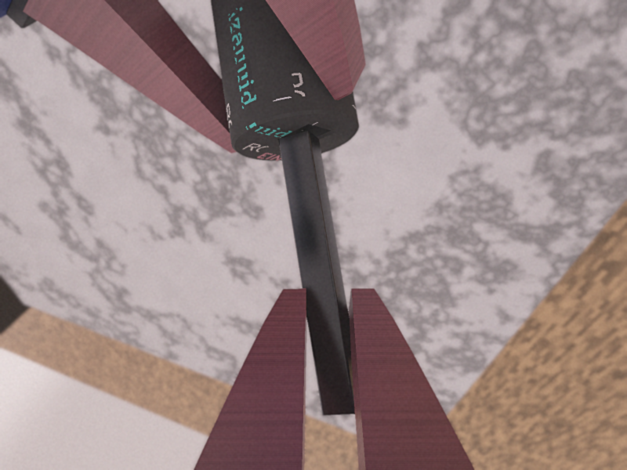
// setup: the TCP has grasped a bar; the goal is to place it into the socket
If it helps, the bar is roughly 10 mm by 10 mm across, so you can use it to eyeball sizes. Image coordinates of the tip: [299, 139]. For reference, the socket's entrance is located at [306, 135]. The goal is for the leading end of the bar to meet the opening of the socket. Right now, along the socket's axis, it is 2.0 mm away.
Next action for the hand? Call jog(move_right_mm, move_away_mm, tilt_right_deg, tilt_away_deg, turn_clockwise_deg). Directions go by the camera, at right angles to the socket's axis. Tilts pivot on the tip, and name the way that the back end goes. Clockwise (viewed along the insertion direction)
jog(2.6, 3.4, 0, 0, -21)
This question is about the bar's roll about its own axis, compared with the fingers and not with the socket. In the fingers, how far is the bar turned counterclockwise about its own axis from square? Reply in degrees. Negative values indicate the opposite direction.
19
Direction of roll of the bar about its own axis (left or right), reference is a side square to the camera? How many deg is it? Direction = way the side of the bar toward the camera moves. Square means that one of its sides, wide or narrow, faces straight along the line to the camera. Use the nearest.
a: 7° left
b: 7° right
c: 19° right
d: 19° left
d
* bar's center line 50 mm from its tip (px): [326, 302]
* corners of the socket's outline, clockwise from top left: [280, 139], [308, 125], [332, 132], [305, 144]
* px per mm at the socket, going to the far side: 1.1
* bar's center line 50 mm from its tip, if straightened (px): [326, 302]
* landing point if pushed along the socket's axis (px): [298, 133]
